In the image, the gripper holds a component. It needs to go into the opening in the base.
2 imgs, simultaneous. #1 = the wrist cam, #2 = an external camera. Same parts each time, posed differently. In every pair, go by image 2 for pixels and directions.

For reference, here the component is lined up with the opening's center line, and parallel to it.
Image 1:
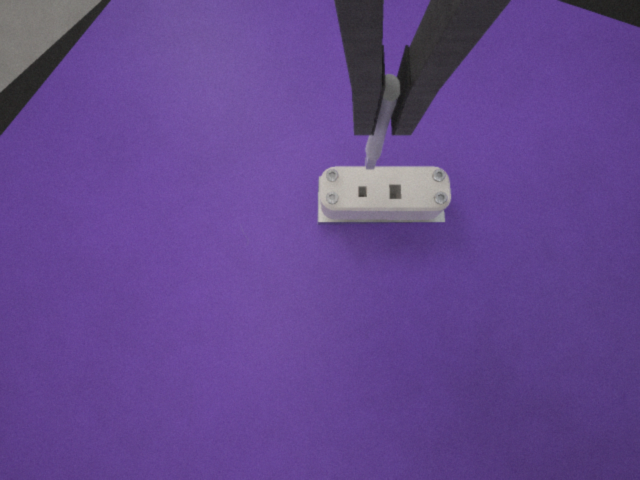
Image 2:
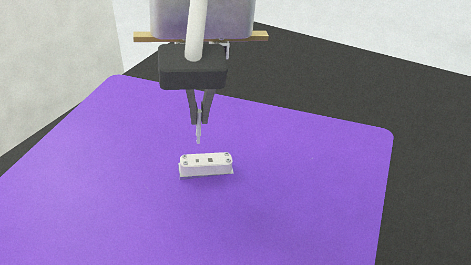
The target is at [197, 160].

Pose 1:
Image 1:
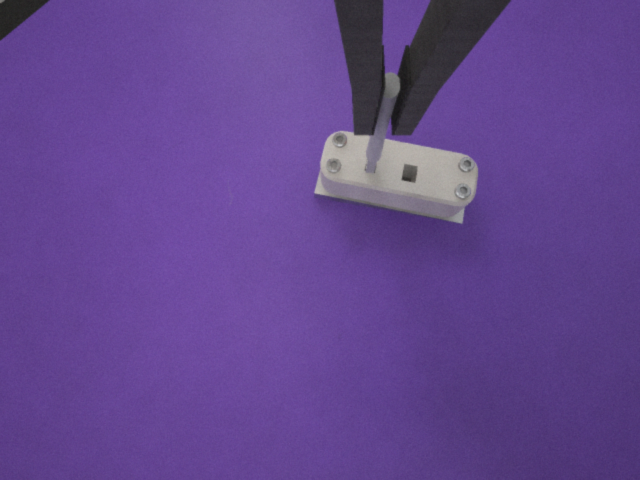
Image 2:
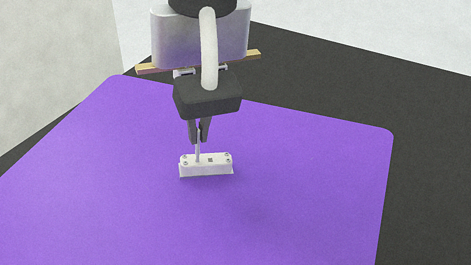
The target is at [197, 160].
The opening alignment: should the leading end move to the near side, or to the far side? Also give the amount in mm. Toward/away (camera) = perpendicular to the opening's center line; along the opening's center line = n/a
1.3 mm to the far side
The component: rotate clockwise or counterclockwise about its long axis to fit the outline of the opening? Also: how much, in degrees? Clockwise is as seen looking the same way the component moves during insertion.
4.0° clockwise
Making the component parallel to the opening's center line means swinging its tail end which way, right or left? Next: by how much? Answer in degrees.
1.3° right
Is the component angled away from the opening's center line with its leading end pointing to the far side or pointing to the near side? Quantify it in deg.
2.9° to the near side
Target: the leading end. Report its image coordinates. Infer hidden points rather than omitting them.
[197, 161]
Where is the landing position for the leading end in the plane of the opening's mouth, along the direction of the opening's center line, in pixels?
[197, 161]
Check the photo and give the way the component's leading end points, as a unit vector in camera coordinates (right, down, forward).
[-0.05, 0.82, 0.57]

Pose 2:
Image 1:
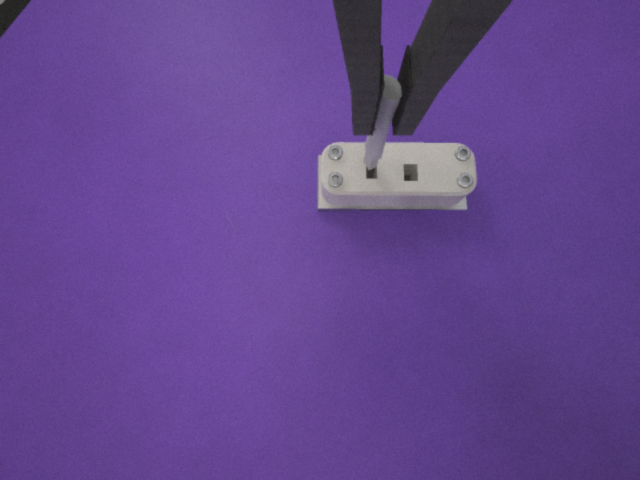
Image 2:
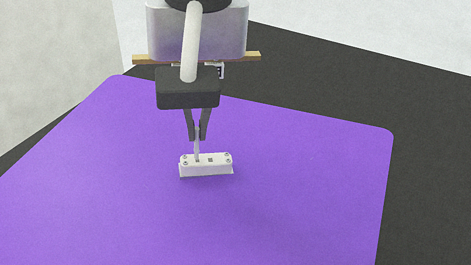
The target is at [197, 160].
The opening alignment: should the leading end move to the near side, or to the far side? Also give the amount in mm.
2.8 mm to the near side
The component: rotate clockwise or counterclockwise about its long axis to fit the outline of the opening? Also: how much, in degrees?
27.5° clockwise
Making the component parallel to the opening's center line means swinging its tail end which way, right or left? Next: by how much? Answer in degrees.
1.1° right
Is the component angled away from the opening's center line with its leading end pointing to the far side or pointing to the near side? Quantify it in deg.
1.7° to the near side
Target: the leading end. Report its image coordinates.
[196, 158]
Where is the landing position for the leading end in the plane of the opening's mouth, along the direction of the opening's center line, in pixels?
[196, 159]
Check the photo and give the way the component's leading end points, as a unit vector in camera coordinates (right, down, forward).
[-0.06, 0.81, 0.59]

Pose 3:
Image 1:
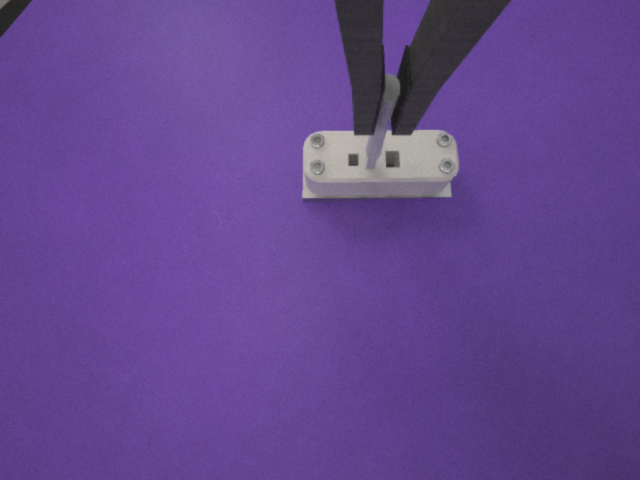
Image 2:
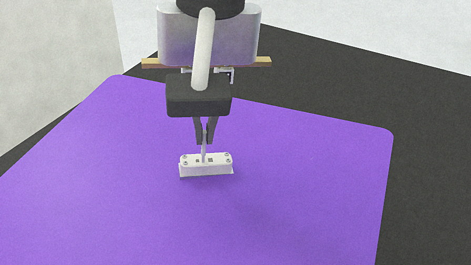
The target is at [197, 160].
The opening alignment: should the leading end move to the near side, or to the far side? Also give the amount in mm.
1.2 mm to the far side
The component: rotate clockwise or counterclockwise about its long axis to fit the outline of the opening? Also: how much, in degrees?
0.6° counterclockwise
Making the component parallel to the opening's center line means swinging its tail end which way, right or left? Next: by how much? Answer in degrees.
0.0°
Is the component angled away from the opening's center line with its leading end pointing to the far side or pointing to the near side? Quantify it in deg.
0.0°
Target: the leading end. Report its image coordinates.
[202, 161]
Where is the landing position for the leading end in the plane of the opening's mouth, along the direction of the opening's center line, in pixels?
[202, 161]
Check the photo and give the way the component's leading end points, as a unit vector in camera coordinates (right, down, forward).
[-0.08, 0.79, 0.61]

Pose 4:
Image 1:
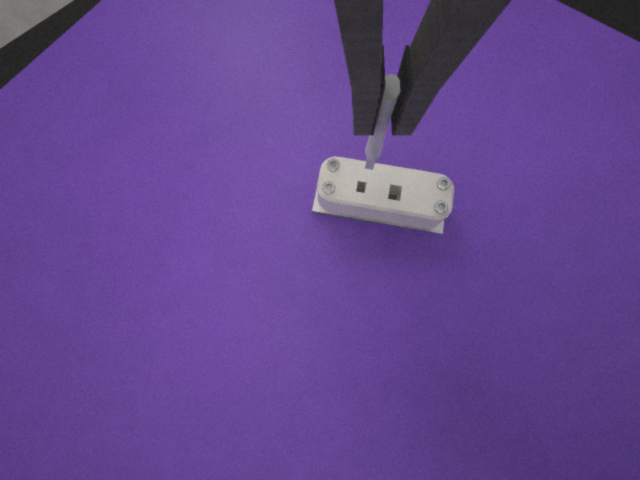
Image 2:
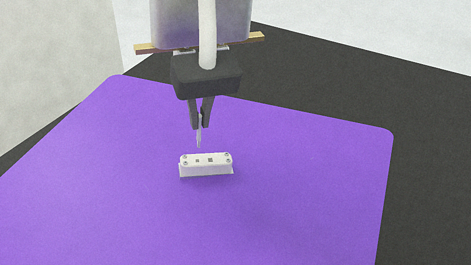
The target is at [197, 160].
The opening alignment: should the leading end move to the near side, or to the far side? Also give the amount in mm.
0.8 mm to the near side
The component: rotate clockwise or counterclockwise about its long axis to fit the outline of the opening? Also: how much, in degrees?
1.0° counterclockwise
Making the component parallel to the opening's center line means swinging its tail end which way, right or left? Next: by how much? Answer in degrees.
0.6° right
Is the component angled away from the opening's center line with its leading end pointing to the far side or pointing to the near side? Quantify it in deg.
0.2° to the far side
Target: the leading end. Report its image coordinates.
[198, 146]
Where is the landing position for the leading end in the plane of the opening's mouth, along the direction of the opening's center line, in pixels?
[198, 160]
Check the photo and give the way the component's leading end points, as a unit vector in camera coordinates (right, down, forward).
[-0.07, 0.78, 0.62]

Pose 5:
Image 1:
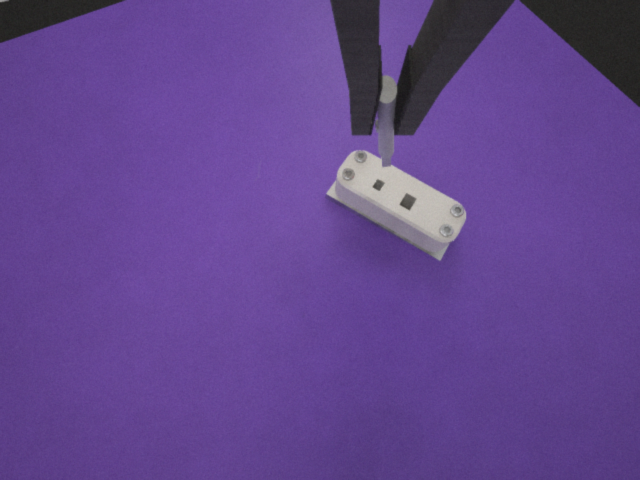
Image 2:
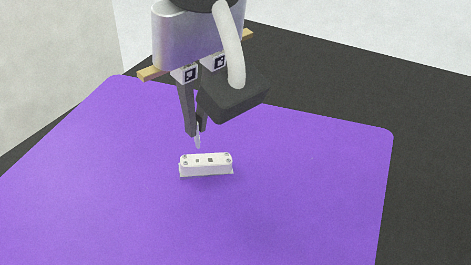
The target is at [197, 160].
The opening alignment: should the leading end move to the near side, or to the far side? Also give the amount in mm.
3.3 mm to the far side
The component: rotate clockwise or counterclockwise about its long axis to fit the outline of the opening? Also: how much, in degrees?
36.3° clockwise
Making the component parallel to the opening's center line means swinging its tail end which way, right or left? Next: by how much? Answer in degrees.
5.4° right
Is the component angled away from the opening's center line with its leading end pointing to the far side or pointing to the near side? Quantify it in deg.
13.7° to the far side
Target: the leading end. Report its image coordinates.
[198, 147]
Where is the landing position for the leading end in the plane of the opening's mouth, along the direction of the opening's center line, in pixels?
[197, 162]
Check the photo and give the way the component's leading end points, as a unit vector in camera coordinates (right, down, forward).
[0.01, 0.62, 0.79]
